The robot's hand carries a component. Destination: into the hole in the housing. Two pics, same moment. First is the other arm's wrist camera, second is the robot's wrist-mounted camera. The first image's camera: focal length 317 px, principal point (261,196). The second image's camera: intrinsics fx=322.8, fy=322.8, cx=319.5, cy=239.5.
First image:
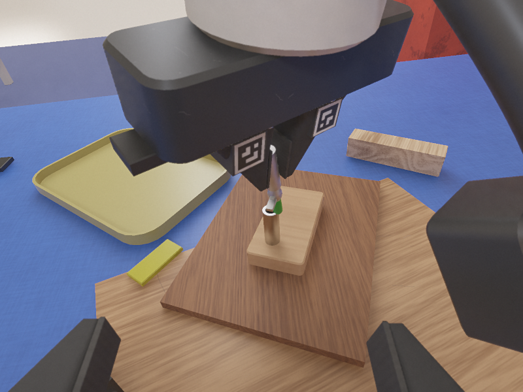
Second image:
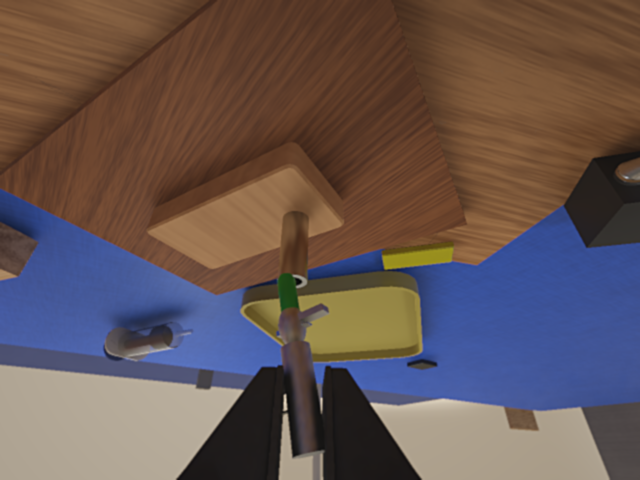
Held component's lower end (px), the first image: (278,211)
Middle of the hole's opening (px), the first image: (270,209)
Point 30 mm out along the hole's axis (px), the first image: (268,169)
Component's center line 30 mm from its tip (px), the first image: (272,178)
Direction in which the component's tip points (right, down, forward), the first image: [0.15, 0.64, 0.75]
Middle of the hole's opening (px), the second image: (292,281)
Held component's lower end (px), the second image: (285,276)
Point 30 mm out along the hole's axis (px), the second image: (286,374)
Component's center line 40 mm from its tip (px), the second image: (303,409)
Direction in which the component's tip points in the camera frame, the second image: [-0.18, -0.77, 0.61]
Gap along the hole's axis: 0.6 mm
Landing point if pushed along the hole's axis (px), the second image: (285,274)
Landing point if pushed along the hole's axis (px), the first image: (278,212)

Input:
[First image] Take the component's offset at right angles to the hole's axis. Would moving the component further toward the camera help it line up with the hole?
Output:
No

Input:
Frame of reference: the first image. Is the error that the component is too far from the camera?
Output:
No

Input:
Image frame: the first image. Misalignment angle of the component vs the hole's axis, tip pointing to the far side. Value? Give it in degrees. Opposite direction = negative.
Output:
10

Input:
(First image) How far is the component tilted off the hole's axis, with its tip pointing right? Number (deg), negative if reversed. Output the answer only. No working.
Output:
5

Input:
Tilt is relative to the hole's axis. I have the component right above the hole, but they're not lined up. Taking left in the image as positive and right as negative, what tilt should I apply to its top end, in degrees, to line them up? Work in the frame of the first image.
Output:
-5°

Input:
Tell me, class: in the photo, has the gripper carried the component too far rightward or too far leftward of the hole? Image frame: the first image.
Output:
It has carried it too far rightward.

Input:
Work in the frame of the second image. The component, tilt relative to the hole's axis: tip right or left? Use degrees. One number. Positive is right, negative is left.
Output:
-10

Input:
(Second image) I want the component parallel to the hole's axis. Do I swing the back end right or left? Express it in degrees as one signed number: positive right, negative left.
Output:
-10

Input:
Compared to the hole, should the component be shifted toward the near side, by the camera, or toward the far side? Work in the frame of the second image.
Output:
Toward the far side, 4.8 mm.
